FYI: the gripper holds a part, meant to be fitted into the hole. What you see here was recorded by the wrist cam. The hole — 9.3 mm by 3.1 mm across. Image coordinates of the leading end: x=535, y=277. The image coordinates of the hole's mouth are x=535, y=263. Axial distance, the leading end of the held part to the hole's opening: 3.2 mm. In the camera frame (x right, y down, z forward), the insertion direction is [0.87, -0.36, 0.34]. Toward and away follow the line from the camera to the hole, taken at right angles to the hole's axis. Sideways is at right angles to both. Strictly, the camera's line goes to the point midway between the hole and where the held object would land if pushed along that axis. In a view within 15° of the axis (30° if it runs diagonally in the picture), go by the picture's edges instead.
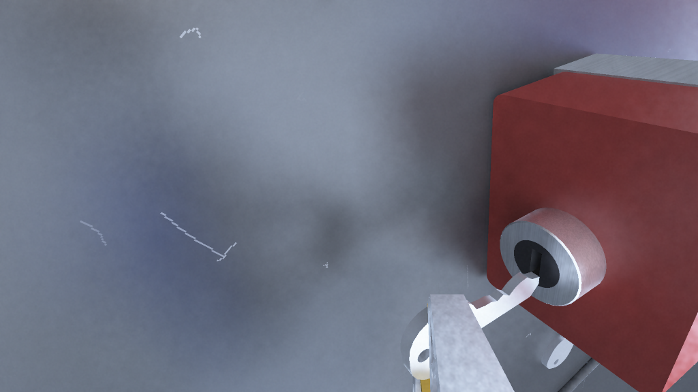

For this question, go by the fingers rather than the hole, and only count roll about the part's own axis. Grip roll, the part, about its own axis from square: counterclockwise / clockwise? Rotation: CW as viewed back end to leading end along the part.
counterclockwise

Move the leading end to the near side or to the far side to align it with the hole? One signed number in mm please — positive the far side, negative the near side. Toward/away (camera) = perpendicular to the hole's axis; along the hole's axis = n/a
0.0
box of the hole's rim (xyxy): [529, 248, 541, 279]
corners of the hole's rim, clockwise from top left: x=532, y=248, x=541, y=253, x=538, y=279, x=529, y=273
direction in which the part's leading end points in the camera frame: [0.87, -0.36, 0.34]
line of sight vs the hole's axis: 51°
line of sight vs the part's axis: 52°
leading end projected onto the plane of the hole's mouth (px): x=542, y=272
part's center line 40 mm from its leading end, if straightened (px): x=419, y=350
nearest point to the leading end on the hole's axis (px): x=527, y=268
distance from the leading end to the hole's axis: 3.0 mm
